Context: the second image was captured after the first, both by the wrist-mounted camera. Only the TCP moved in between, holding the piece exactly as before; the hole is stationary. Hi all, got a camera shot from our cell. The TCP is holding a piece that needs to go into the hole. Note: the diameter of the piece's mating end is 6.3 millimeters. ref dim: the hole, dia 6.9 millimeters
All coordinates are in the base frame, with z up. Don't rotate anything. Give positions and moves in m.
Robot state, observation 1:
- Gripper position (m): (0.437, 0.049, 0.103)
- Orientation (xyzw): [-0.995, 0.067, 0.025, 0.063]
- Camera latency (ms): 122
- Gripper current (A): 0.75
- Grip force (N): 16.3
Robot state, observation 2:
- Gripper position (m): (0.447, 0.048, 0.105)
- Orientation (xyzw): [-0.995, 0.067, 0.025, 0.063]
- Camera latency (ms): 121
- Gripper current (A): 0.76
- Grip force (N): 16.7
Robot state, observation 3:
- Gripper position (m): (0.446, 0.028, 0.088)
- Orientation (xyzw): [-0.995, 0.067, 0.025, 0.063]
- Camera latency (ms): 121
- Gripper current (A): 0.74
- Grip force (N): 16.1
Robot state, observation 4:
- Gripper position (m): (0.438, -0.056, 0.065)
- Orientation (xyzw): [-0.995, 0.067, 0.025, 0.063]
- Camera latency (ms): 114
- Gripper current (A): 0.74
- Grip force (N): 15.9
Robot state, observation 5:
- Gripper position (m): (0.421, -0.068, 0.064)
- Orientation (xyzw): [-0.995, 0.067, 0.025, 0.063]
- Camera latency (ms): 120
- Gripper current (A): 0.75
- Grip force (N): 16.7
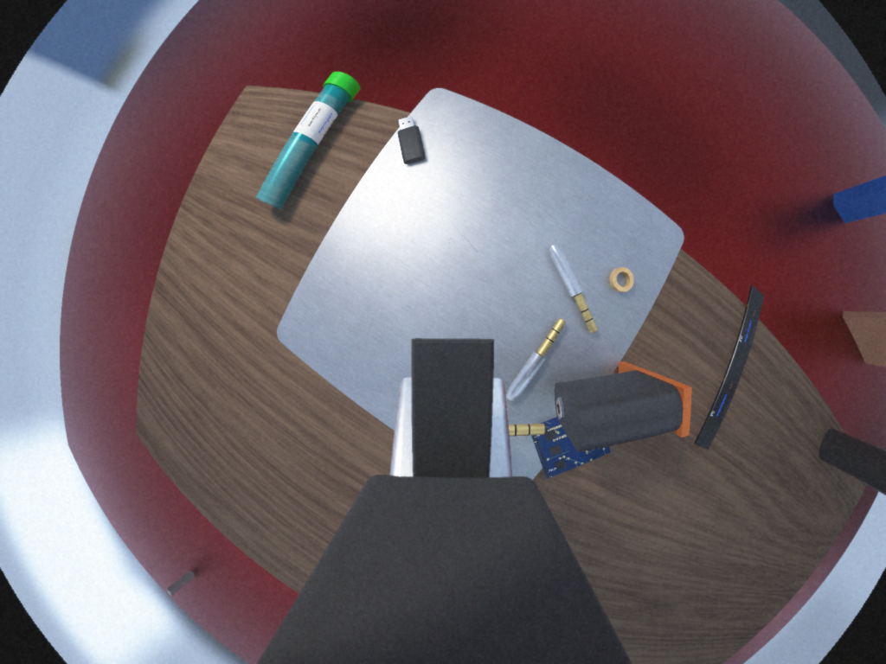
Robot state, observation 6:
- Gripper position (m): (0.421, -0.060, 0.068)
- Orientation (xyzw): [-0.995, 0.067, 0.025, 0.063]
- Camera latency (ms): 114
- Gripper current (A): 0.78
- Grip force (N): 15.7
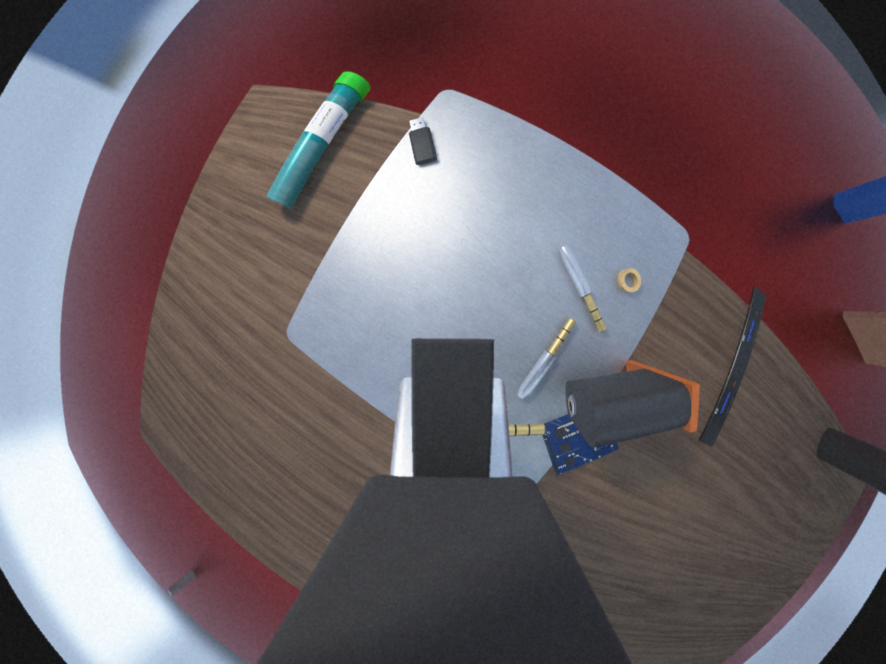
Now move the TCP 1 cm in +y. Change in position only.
(0.000, 0.010, 0.000)
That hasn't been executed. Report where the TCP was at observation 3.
(0.446, 0.028, 0.088)
